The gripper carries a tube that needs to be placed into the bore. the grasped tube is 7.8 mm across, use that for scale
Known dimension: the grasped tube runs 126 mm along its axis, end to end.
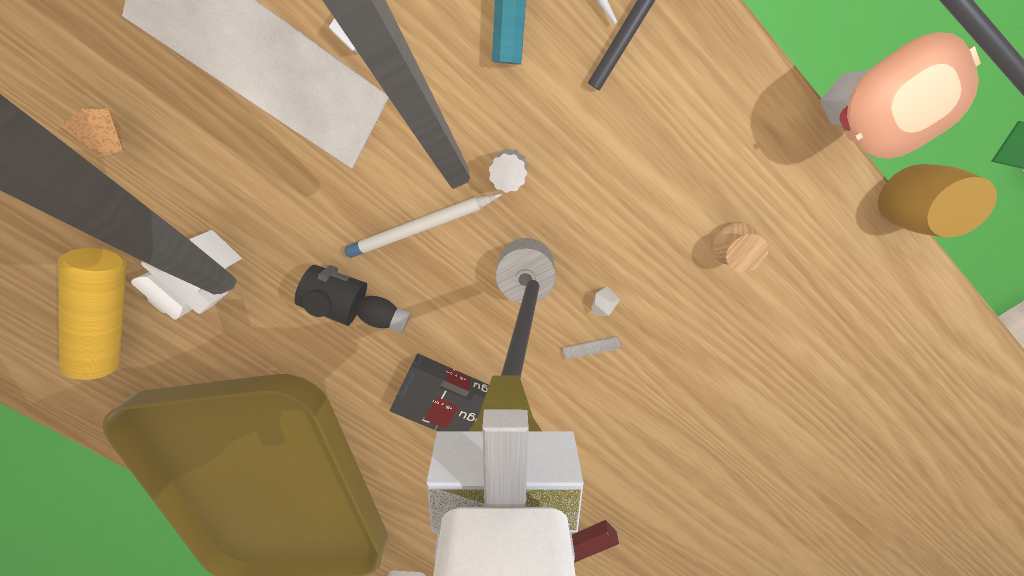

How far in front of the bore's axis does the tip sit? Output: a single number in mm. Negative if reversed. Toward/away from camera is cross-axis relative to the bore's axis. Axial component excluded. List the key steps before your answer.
Tip at x=532, y=286, bore at x=525, y=279
Gap along the axis ≈ 8.5 mm
Pushed straight in, it lands at x=533, y=280
Its miss has a component of 0.1 px away from the viewer
Scale that way ≈ 1.51 px/mm
Offset = 0.1 / 1.51 = 0.1 mm
So: -0.1

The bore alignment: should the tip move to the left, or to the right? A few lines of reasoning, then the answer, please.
Tip at x=532, y=286, bore at x=525, y=279
Gap along the axis ≈ 8.5 mm
Pushed straight in, it lands at x=533, y=280
Its miss has a component of 7.6 px to the right
Scale that way ≈ 1.65 px/mm
Offset = 7.6 / 1.65 = 4.6 mm
So: left

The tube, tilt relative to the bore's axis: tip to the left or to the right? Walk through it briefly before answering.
Tip at x=532, y=286
50 mm back along its center line: x=522, y=327
If it were straight, that would be at x=532, y=328
The difference has a component of 9.6 px to the left
At about 2.08 px/mm, that's 9.6 / 2.08 = 4.6 mm
Its back end leans asin(4.6 / 50) = 5° that way, so its tip points to the right
So: right

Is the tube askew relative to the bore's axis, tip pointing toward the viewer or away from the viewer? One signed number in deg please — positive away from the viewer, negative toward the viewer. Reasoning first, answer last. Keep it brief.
Tip at x=532, y=286
50 mm back along its center line: x=522, y=327
If it were straight, that would be at x=532, y=328
The difference has a component of 0.5 px toward the viewer
At about 1.8 px/mm, that's 0.5 / 1.8 = 0.3 mm
Its back end leans asin(0.3 / 50) = 0° that way
So: 0

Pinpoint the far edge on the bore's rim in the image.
x=525, y=286

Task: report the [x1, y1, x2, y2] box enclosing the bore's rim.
[518, 273, 532, 286]

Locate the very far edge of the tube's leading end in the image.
x=532, y=292

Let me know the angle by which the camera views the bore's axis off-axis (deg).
23

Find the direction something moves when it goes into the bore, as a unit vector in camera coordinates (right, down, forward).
[0.05, -0.42, 0.91]

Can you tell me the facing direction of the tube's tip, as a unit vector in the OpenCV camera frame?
[0.14, -0.41, 0.90]
